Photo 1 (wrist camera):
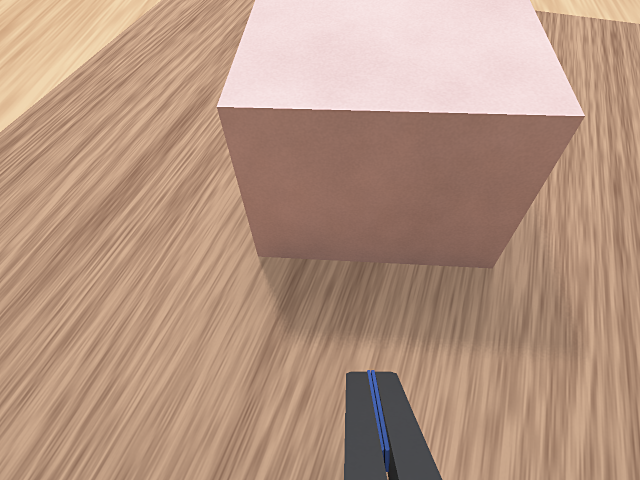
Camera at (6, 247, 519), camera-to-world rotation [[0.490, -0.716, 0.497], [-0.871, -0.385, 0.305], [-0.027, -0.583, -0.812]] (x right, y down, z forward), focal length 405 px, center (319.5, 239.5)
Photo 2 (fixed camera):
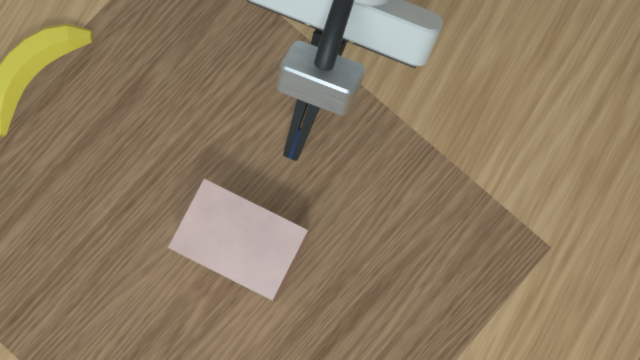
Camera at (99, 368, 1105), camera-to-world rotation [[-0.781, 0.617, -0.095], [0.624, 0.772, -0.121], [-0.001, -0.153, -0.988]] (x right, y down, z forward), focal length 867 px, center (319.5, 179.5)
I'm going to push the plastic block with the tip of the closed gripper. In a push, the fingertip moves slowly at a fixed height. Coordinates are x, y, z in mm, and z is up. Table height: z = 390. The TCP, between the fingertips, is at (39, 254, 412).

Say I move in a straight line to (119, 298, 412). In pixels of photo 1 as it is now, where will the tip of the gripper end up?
(355, 143)

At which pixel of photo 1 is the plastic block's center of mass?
(380, 140)

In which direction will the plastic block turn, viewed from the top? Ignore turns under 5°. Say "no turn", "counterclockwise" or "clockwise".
clockwise

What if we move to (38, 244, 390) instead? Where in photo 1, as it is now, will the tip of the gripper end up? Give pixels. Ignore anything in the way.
(394, 424)

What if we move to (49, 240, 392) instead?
(420, 393)

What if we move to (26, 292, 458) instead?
(166, 266)
